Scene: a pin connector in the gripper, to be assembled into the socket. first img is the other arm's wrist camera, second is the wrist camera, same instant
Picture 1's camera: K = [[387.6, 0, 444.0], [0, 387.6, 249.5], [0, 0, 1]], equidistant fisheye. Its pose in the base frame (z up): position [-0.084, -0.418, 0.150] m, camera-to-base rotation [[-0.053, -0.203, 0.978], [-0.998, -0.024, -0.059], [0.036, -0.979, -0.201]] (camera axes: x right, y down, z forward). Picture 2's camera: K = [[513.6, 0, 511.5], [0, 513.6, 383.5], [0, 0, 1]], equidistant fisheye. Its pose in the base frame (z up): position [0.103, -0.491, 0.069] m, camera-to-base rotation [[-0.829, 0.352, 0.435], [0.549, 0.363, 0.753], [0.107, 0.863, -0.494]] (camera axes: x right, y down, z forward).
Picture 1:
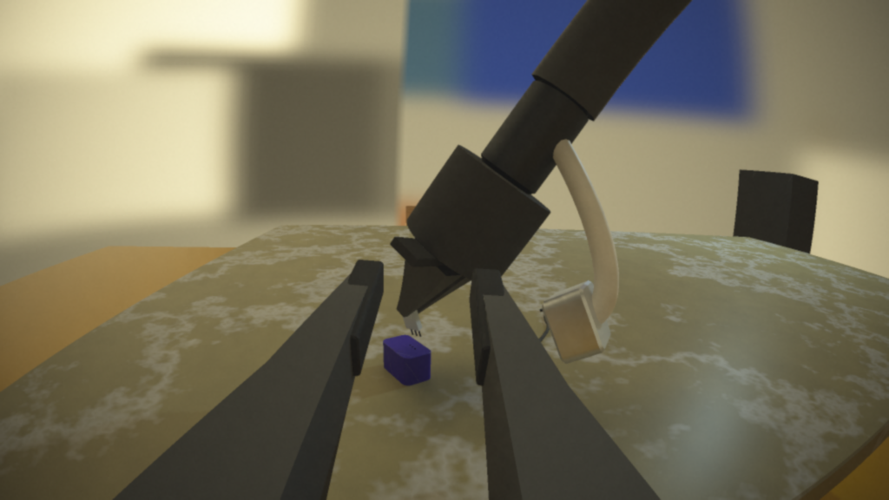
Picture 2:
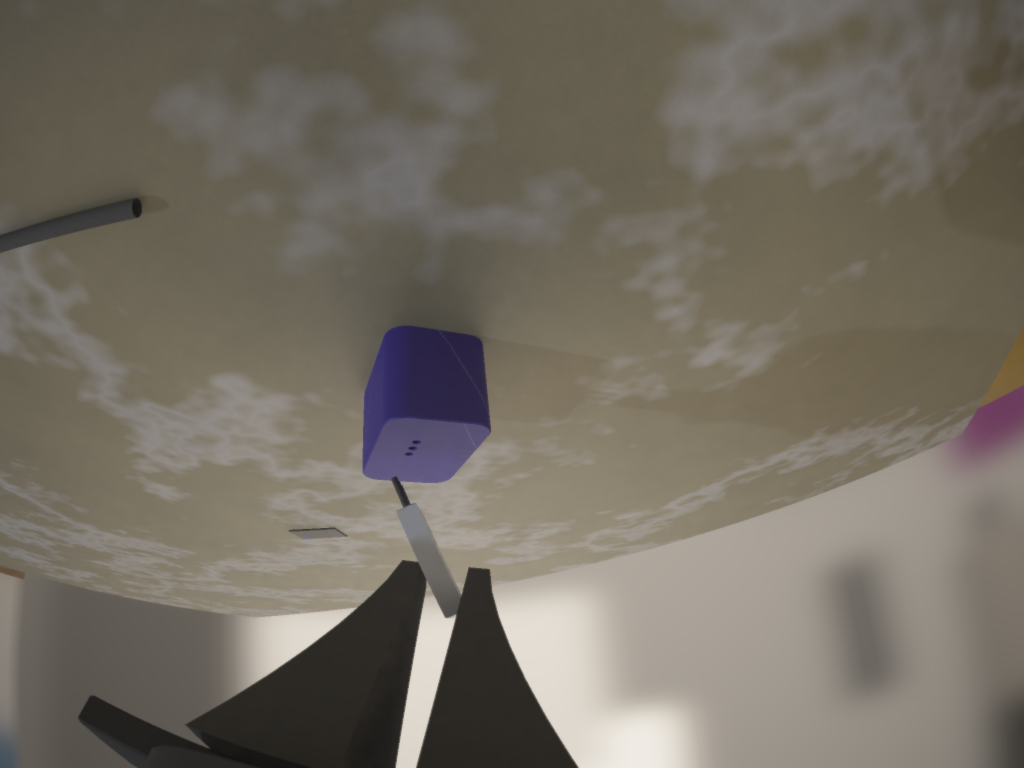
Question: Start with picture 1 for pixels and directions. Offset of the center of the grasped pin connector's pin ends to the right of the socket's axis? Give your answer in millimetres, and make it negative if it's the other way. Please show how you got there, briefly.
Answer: Leading end at (416, 335), socket at (412, 346)
Gap along the axis ≈ 8.4 mm
Pushed straight in, it lands at (416, 345)
Its miss has a component of 4.2 px to the right
Scale that way ≈ 1.34 px/mm
Offset = 4.2 / 1.34 = 3.1 mm
=> +3.1
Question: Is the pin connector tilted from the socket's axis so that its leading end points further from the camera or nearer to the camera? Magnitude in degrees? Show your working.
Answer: Leading end at (416, 335)
10 mm back along its center line: (413, 325)
If it were straight, that would be at (416, 323)
The difference has a component of 1.3 px nearer to the camera
At about 0.53 px/mm, that's 1.3 / 0.53 = 2.5 mm
Its back end leans asin(2.5 / 10) = 14° that way, so its leading end points further from the camera
=> 14° further
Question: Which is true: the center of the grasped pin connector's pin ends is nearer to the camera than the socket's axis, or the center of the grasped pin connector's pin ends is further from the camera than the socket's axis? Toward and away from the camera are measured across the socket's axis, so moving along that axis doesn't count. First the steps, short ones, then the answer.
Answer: Picture 1: leading end at (416, 335), socket at (412, 346)
Picture 2: leading end at (396, 482), socket at (412, 448)
Let g be the gap along the axis, d the offset away from picture 1's camera, and s the offset to the right in picture 1
s ≈ 3.1 mm
In picture 1 it looks 8.4 mm out along the axis: 0.9 g + 0.44 d = 8.4
In picture 2 it looks -3.7 mm across the axis (right is positive): -0.72 d - 0.69 s = -3.7
Solving: g = 8.3 mm, d = 2.2 mm
=> further
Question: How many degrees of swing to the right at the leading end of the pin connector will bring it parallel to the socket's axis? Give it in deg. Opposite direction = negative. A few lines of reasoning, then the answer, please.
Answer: Leading end at (416, 335)
10 mm back along its center line: (413, 325)
If it were straight, that would be at (416, 323)
The difference has a component of 3.5 px to the left
At about 1.37 px/mm, that's 3.5 / 1.37 = 2.6 mm
Its back end leans asin(2.6 / 10) = 15° that way, so its leading end points to the right
=> -15
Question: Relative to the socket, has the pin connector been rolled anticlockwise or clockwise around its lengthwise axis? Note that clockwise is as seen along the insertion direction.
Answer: anticlockwise
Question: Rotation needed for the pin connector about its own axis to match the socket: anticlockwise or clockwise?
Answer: clockwise
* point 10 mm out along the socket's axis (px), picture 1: (412, 334)
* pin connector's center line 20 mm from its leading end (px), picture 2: (434, 565)
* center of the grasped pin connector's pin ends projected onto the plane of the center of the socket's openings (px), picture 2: (396, 447)
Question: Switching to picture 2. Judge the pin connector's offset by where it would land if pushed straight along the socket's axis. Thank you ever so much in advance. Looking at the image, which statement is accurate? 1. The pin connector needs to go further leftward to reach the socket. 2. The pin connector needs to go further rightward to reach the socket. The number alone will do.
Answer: 2
